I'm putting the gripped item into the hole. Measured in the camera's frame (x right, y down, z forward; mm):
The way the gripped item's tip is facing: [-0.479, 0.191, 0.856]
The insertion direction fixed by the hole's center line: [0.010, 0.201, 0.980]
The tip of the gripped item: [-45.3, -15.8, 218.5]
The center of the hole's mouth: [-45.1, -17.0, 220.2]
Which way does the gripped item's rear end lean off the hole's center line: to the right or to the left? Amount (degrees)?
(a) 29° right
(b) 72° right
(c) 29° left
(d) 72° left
a
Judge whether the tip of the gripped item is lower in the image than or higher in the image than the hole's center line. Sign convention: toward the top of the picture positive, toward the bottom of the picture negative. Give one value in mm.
-1.5
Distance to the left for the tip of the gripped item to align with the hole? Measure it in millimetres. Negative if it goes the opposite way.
-0.2
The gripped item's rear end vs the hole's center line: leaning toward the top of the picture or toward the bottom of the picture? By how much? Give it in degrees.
up, 1°
